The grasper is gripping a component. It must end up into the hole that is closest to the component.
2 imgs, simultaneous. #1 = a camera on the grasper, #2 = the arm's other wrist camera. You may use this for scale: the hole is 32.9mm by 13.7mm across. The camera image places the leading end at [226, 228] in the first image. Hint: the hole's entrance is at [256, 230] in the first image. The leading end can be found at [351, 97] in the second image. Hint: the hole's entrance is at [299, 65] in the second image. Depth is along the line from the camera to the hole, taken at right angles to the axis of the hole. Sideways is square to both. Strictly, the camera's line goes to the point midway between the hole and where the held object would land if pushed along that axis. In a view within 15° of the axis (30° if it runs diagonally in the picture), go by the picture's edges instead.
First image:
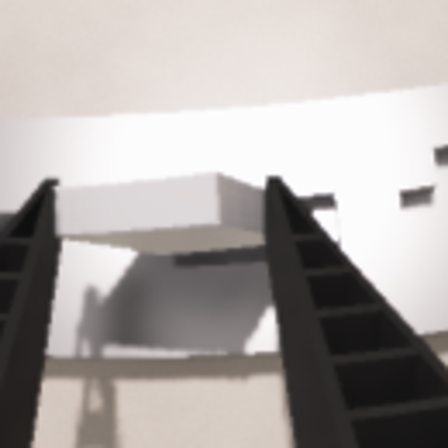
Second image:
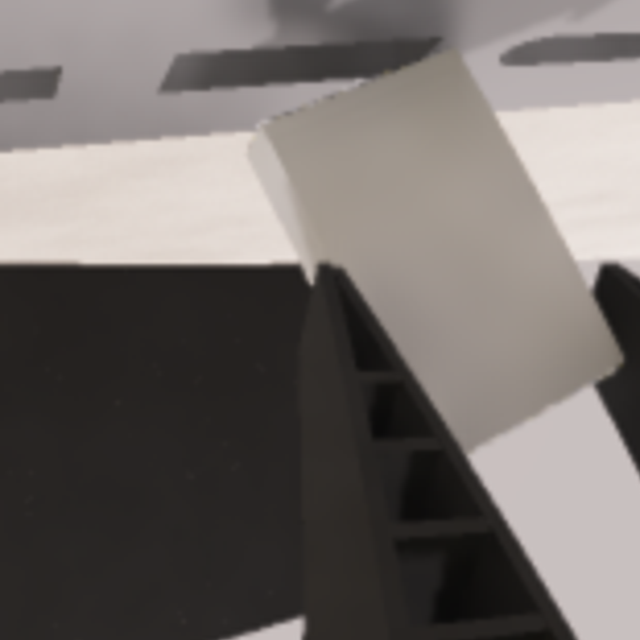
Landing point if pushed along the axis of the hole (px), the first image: [227, 233]
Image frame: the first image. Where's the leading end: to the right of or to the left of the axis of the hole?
Left
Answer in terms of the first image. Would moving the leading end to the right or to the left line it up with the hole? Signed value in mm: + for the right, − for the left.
5.7
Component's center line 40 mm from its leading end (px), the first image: [139, 208]
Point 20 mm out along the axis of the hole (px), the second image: [327, 230]
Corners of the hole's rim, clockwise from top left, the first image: [173, 204], [335, 191], [342, 254], [174, 267]
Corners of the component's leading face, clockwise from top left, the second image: [261, 122], [450, 47], [428, 76], [247, 149]
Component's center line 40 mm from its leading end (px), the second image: [508, 401]
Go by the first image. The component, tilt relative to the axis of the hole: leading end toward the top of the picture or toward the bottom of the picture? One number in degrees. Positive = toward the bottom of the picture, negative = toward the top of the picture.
-7
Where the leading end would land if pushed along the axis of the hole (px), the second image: [344, 62]
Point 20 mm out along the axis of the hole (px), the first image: [253, 205]
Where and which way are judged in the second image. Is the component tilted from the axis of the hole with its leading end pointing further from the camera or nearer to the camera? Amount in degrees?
Further, 1°
